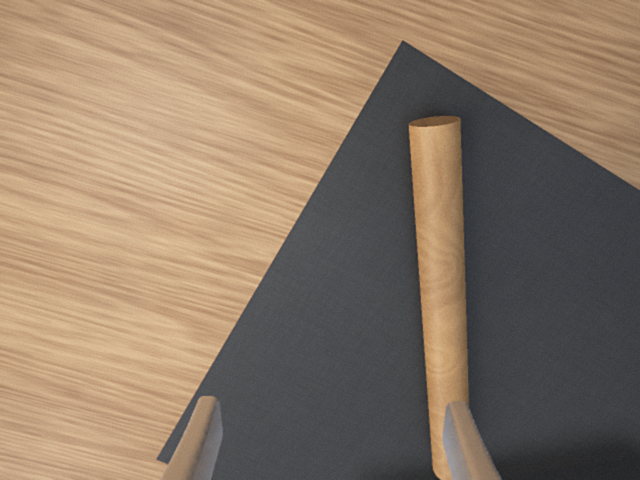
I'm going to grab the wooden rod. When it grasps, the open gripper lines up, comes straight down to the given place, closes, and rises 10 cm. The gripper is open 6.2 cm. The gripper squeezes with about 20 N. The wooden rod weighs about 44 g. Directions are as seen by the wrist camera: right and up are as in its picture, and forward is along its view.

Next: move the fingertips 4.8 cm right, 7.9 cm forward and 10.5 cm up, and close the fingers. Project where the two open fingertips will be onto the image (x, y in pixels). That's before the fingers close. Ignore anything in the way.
(365, 114) and (507, 114)

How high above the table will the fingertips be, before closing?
0.3 cm

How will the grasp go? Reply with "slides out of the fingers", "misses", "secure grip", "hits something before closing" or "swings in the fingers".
secure grip

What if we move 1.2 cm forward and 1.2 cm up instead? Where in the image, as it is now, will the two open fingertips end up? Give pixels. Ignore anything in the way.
(229, 363) and (434, 367)
